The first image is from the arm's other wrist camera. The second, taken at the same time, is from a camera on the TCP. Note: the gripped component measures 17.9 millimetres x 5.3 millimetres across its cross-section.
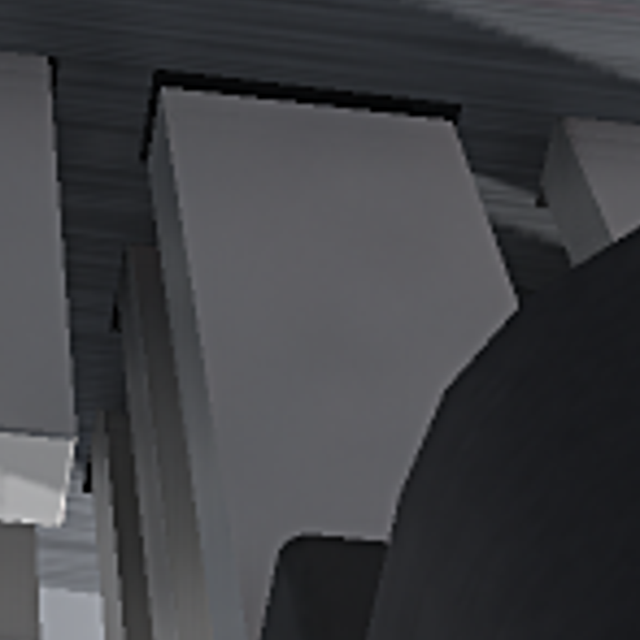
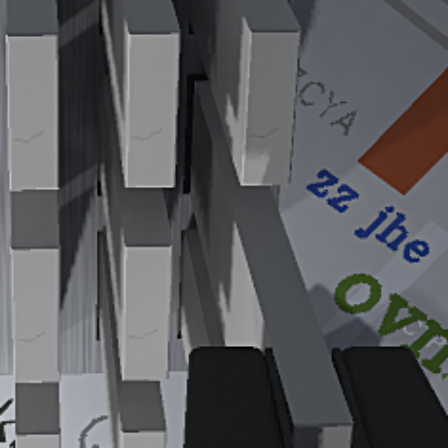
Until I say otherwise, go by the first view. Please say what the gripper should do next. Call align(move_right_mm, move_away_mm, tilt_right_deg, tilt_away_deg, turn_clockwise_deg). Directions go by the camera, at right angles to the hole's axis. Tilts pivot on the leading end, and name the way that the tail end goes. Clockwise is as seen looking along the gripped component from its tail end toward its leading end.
align(0.2, 0.3, 0, 0, 0)
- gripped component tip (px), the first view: x=299, y=140
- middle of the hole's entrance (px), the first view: x=299, y=132
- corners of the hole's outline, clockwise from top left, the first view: x=154, y=68, x=462, y=104, x=442, y=196, x=138, y=161
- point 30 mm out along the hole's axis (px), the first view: x=363, y=392
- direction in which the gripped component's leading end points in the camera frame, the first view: [0.01, -0.36, 0.93]
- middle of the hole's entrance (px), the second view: x=207, y=134
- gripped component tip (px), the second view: x=210, y=138
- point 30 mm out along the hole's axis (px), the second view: x=241, y=254
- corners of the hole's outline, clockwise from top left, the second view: x=187, y=73, x=233, y=72, x=227, y=193, x=182, y=194
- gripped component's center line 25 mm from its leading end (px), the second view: x=239, y=236
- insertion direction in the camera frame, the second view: [-0.04, -0.38, 0.92]
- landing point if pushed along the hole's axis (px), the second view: x=209, y=133
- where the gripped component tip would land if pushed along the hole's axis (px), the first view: x=296, y=129
